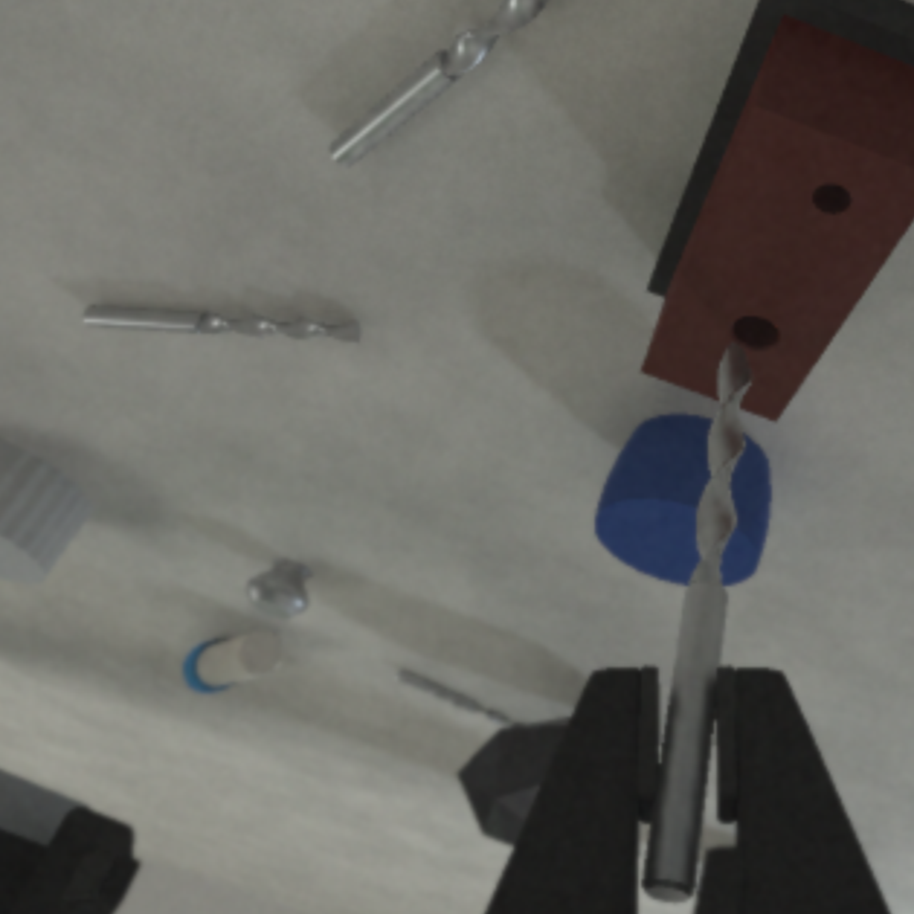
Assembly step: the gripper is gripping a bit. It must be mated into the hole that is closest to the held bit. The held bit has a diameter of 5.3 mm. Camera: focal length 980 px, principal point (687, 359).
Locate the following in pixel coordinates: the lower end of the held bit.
(738, 354)

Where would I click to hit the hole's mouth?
(755, 333)

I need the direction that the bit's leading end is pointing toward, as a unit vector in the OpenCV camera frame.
[0.13, -0.69, 0.72]

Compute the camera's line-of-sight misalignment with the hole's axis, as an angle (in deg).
50

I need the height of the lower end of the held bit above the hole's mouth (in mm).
3

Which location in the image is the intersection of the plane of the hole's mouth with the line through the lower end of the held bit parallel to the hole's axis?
(741, 341)

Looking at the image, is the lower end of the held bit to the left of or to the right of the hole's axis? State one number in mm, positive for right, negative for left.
-2

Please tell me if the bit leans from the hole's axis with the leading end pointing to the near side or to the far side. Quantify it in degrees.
8° to the far side

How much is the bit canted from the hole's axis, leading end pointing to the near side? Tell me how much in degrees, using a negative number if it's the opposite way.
-8

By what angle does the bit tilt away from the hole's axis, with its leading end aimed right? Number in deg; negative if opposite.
-5

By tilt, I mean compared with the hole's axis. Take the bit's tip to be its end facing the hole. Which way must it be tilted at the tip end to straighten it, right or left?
right

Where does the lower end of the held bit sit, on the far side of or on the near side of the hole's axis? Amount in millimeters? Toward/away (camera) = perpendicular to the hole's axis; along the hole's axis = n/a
3 mm to the far side

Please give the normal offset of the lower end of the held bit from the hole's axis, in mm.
3
